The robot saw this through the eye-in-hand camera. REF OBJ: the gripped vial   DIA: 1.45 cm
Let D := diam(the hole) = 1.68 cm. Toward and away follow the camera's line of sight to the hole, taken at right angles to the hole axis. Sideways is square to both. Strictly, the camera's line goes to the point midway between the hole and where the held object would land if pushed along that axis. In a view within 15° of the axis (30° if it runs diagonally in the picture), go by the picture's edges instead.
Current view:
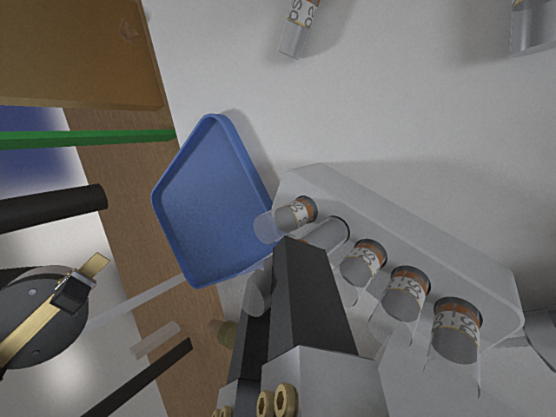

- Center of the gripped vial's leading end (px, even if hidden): (335, 230)
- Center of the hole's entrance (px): (335, 230)
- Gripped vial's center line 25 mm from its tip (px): (310, 248)
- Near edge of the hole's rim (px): (346, 222)
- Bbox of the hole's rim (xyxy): [321, 215, 350, 245]
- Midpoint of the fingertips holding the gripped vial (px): (283, 264)
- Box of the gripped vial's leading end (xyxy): [323, 218, 347, 241]
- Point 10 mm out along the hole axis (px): (326, 237)
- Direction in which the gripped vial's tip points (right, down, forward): [0.62, -0.26, 0.74]
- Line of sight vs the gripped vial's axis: 33°
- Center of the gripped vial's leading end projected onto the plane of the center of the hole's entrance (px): (338, 227)
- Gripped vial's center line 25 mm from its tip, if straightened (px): (310, 248)
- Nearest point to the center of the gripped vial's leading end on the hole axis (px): (331, 233)

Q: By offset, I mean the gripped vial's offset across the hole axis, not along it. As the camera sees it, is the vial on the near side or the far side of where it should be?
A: the near side

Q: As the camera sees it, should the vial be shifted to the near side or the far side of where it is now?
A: the far side
